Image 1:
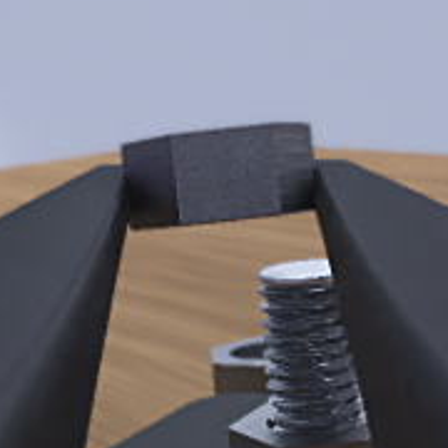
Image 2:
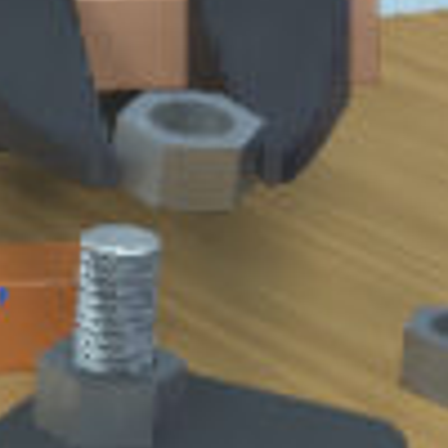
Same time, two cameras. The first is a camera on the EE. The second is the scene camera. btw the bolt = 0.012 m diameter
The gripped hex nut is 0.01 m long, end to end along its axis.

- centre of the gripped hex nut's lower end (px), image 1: (225, 221)
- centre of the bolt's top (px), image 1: (305, 269)
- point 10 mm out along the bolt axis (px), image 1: (298, 186)
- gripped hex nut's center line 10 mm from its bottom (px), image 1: (215, 135)
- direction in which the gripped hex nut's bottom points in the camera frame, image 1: [0.11, 0.99, -0.01]
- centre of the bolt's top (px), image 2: (122, 237)
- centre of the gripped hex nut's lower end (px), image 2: (184, 182)
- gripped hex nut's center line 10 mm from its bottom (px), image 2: (191, 120)
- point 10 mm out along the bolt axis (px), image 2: (127, 171)
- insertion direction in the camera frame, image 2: [-0.08, 0.99, 0.11]
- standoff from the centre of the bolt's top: 7.3 mm
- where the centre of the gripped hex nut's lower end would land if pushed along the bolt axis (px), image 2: (180, 230)
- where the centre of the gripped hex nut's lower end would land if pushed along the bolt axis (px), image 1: (231, 283)
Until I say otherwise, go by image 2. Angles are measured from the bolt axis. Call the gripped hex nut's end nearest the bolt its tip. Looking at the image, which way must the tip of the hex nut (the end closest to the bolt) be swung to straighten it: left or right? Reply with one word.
right
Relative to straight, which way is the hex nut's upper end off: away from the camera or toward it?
Its upper end is off toward the camera.
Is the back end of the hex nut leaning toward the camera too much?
Yes
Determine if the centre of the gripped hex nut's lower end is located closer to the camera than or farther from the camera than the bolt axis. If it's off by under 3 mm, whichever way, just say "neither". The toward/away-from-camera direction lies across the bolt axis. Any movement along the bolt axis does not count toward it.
farther
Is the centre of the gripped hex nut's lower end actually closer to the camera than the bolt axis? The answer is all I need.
no
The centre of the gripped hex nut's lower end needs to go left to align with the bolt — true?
yes
